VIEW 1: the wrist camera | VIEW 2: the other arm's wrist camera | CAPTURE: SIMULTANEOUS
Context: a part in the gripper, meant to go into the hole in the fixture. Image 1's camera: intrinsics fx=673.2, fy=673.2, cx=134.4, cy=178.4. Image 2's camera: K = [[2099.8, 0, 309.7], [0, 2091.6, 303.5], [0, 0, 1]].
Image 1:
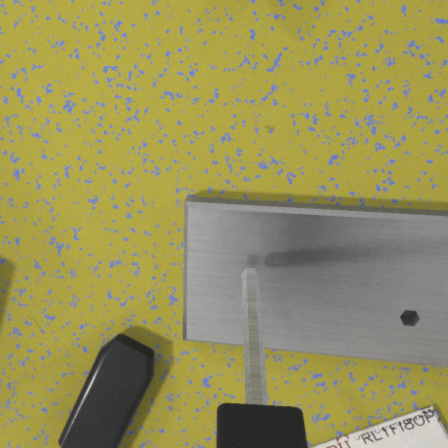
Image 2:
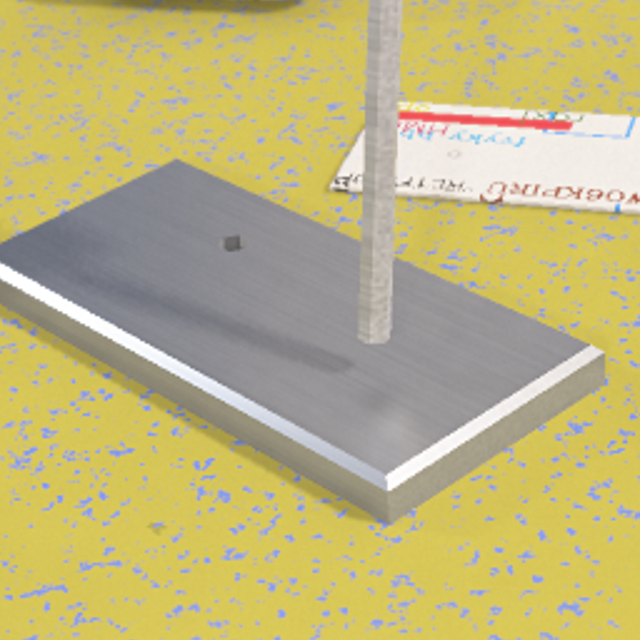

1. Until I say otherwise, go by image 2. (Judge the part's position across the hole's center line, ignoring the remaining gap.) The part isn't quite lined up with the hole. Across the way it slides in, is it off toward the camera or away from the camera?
toward

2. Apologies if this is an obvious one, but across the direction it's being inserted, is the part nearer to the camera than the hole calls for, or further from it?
nearer

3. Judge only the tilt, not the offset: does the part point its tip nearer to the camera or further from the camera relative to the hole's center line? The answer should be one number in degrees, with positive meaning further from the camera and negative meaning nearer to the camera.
-13

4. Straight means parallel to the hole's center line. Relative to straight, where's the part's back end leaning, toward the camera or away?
It's leaning away from the camera.

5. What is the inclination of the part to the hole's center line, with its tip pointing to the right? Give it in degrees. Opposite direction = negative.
-6

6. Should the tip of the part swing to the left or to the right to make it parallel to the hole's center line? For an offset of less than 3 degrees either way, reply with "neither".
Right
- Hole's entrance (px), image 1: [409, 318]
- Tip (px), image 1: [250, 273]
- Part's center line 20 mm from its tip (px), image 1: [252, 324]
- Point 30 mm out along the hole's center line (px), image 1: [432, 380]
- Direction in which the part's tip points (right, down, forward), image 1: [0.12, -0.45, 0.88]
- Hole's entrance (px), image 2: [234, 243]
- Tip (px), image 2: [374, 339]
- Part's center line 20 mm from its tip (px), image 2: [379, 188]
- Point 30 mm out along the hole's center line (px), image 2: [213, 52]
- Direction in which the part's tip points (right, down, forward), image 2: [-0.02, 0.95, 0.32]
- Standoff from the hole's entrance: 5.0 mm
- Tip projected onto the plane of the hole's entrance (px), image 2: [376, 372]
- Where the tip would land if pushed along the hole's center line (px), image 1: [251, 266]

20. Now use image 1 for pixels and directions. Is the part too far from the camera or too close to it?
Too close to the camera, by 16.8 mm.

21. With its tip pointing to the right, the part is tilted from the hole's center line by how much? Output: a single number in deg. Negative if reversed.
-4

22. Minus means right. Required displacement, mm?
-37.2 mm

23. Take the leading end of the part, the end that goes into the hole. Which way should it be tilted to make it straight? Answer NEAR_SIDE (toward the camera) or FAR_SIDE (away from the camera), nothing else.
FAR_SIDE

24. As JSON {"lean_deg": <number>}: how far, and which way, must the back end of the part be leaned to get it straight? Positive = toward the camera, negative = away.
{"lean_deg": 14}
